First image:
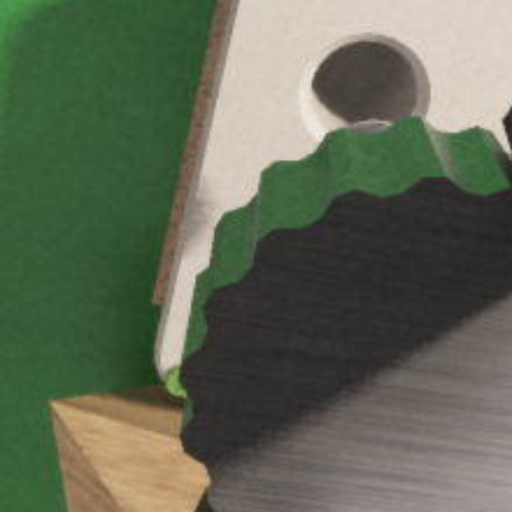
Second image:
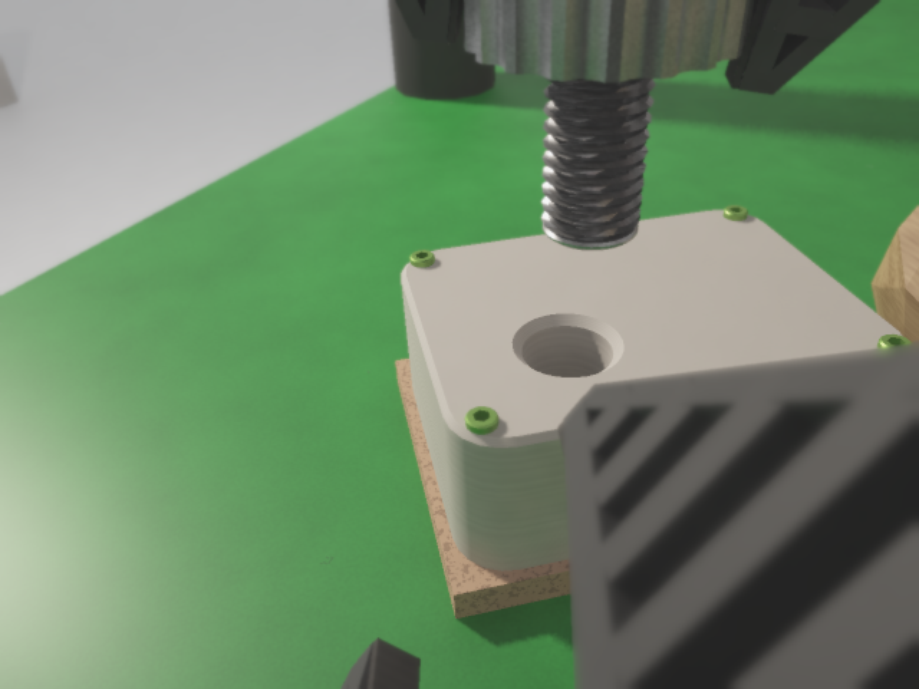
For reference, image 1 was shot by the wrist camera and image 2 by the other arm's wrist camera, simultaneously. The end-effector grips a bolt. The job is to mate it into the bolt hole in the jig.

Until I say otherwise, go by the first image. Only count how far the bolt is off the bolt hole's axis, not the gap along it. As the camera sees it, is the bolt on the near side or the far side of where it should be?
the far side
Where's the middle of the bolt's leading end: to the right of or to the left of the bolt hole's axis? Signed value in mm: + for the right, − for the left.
-2.1
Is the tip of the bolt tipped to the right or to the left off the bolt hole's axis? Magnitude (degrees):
0°
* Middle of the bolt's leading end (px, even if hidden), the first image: (371, 176)
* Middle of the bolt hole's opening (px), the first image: (365, 96)
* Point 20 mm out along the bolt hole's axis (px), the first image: (380, 149)
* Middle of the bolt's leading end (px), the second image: (589, 229)
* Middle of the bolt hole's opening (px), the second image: (567, 343)
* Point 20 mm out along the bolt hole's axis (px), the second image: (571, 245)
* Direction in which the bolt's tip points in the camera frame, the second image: [0.04, 0.81, 0.58]
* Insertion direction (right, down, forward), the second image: [0.05, 0.81, 0.58]
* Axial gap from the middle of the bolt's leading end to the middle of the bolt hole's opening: 23.0 mm
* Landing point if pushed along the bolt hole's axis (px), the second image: (583, 344)
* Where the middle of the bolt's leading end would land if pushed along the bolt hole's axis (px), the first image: (355, 111)
